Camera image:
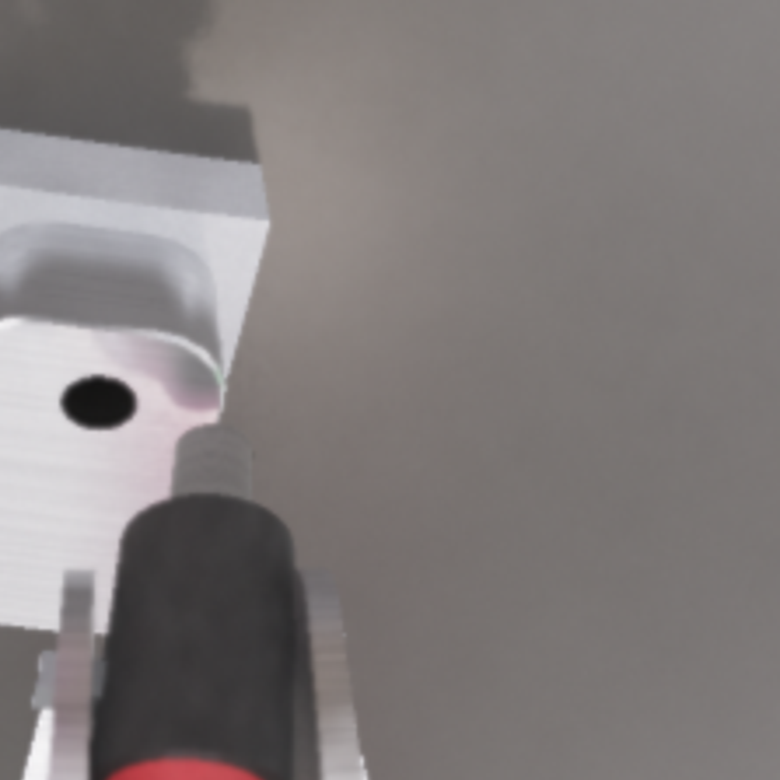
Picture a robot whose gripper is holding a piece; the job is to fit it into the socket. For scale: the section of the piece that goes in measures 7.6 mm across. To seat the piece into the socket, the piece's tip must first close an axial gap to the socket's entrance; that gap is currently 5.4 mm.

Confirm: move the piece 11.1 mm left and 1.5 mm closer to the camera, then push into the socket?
No. Tilt the piece's rear end 5° right, pivoting on its tip. Then make that move, and guide it straight in.
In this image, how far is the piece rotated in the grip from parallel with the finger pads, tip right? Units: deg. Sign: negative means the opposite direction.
5
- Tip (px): (213, 449)
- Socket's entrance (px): (99, 403)
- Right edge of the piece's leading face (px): (252, 450)
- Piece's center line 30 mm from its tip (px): (195, 703)
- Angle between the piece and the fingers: 18°
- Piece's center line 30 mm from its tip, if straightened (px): (229, 704)
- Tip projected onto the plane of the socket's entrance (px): (210, 411)
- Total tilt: 5°
